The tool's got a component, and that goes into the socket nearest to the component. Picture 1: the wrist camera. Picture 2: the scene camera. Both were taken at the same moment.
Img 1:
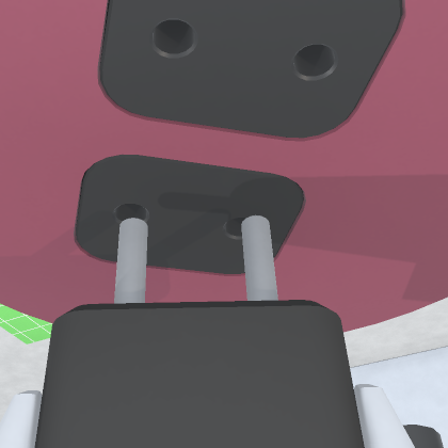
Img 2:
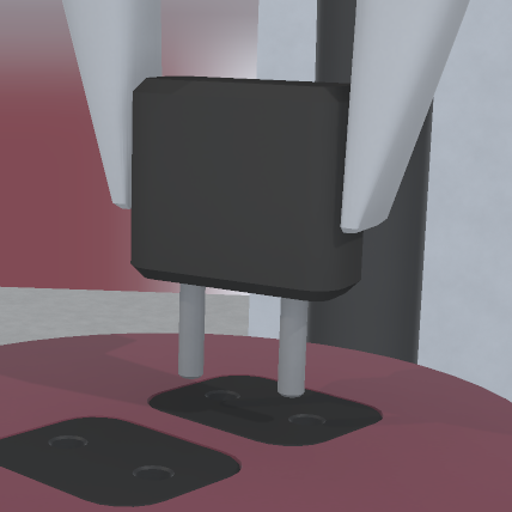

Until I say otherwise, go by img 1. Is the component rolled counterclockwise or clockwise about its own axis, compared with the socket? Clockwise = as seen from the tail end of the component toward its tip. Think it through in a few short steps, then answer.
Across its tip, its midline runs from [120, 224] to [268, 221]
Matched to the socket, that would run from [121, 214] to [265, 231]
So it's rolled about 13° counterclockwise
=> counterclockwise
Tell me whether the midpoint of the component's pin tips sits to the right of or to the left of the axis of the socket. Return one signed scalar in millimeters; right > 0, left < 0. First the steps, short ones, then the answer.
Tip at [194, 223], socket at [186, 222]
Gap along the axis ≈ 5.4 mm
Pushed straight in, it lands at [194, 196]
Its miss has a component of 7.8 px right
Scale that way ≈ 6.02 px/mm
Offset = 7.8 / 6.02 = 1.3 mm
=> 1.3
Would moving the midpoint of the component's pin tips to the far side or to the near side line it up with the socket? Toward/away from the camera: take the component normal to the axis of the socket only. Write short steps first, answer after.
Img 1: tip at [194, 223], socket at [186, 222]
Img 2: tip at [239, 385], socket at [263, 407]
Let g be the gap along the axis, d the offset away from img 1's camera, and s the offset to the right in img 1
s ≈ 1.3 mm
In img 1 it looks 0.2 mm out along the axis: 0.79 g + 0.61 d = 0.2
In img 2 it looks 3.5 mm out along the axis: 0.95 g + 0.27 d + 0.13 s = 3.5
Solving: g = 5.4 mm, d = -6.7 mm
=> far side
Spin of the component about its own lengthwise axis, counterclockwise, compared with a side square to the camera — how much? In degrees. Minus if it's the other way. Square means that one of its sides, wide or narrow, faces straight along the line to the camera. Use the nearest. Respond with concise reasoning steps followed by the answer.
Across its tip, its midline runs from [120, 224] to [268, 221]
Square to the camera, that would run from [120, 224] to [268, 221]
So it's rolled about 0°
=> 0
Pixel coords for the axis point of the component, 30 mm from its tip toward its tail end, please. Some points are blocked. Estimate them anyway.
[198, 412]
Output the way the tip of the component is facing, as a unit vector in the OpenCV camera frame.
[-0.01, -0.73, 0.68]
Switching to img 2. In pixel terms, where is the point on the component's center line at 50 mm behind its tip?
[248, 86]
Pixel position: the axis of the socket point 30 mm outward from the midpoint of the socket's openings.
[269, 236]
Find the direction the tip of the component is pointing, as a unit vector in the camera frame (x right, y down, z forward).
[-0.01, 0.98, 0.21]
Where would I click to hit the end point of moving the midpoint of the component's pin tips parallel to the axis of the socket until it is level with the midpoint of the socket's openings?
[238, 415]
